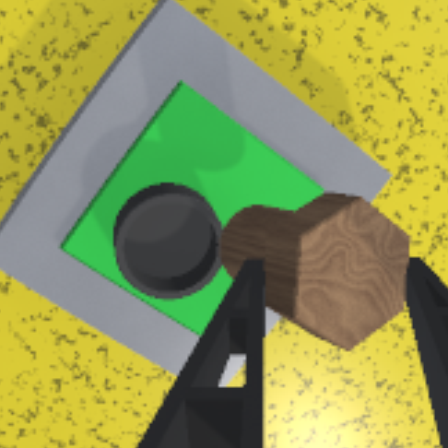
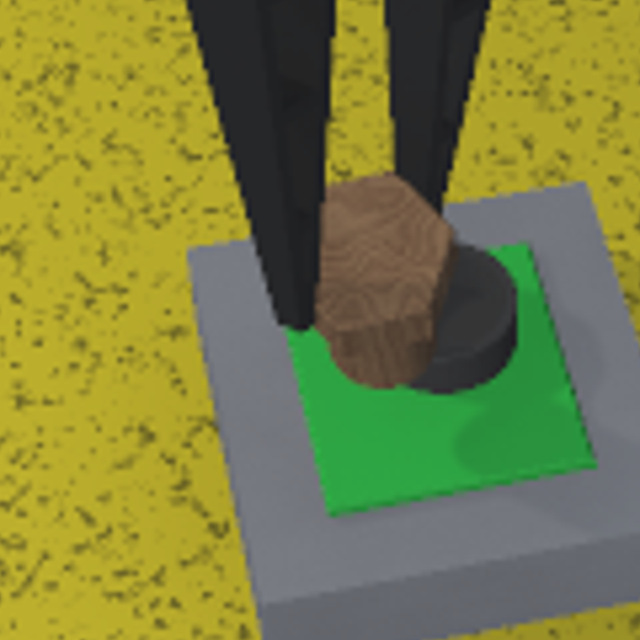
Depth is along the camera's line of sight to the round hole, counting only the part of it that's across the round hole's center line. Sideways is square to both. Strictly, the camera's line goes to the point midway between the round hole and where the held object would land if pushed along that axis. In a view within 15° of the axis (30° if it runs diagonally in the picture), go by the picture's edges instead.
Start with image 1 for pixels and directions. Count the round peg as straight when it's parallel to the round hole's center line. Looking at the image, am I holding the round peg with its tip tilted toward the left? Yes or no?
Yes

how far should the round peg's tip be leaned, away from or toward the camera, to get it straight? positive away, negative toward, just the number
-3°

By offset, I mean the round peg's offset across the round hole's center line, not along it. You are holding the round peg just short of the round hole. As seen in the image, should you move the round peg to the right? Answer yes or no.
No
